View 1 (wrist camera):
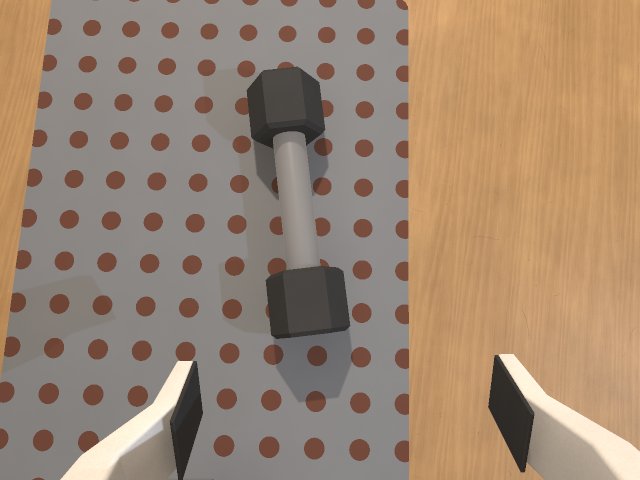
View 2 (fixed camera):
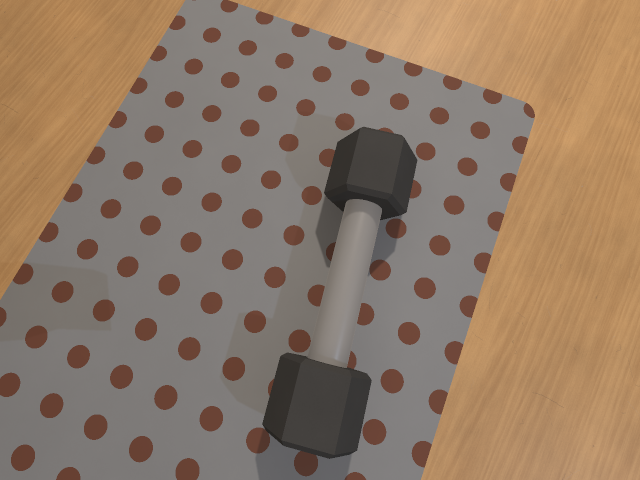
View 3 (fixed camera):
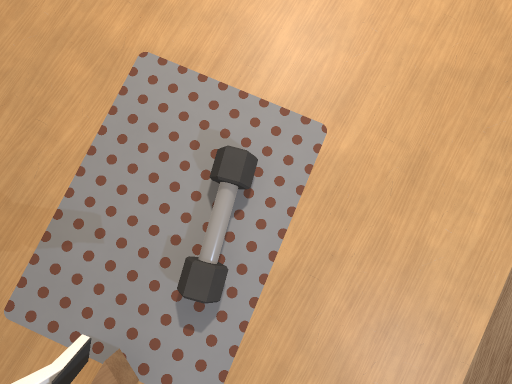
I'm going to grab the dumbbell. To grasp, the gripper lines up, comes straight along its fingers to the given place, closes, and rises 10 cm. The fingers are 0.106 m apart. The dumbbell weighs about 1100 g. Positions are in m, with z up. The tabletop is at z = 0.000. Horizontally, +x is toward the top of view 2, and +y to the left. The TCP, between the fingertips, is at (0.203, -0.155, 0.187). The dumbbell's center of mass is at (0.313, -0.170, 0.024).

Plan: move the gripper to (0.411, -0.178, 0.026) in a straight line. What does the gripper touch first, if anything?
Nothing
